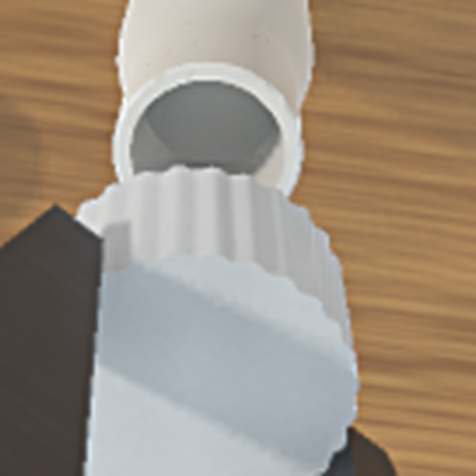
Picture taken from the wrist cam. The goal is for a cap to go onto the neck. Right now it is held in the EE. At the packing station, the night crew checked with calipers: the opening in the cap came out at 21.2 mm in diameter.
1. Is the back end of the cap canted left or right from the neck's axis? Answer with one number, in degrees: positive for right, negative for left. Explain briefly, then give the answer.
Leading end at x=191, y=300
10 mm back along its center line: x=191, y=369
If it were straight, that would be at x=186, y=357
The difference has a component of 5.6 px right
At about 12.57 px/mm, that's 5.6 / 12.57 = 0.4 mm
Its back end leans asin(0.4 / 10) = 2° that way, so its leading end points left
So: 2
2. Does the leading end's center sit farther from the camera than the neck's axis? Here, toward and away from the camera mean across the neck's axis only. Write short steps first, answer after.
Leading end at x=191, y=300, neck at x=207, y=154
Gap along the axis ≈ 29.7 mm
Pushed straight on, it lands at x=203, y=169
Its miss has a component of 16.3 px farther from the camera
Scale that way ≈ 8.98 px/mm
Offset = 16.3 / 8.98 = 1.8 mm
So: Yes
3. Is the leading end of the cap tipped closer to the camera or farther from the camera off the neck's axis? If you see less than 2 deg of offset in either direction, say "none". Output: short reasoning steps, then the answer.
Leading end at x=191, y=300
10 mm back along its center line: x=191, y=369
If it were straight, that would be at x=186, y=357
The difference has a component of 11.2 px farther from the camera
At about 10.99 px/mm, that's 11.2 / 10.99 = 1.0 mm
Its back end leans asin(1.0 / 10) = 6° that way, so its leading end points closer to the camera
So: Closer
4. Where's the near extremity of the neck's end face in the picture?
x=215, y=63
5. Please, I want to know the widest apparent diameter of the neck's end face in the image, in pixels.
189
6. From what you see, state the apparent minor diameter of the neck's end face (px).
175
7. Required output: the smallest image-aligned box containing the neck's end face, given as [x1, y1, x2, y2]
[113, 63, 302, 240]
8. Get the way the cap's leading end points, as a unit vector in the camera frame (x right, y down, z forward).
[0.00, -0.49, 0.87]
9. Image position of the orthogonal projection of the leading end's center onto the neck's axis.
x=197, y=281
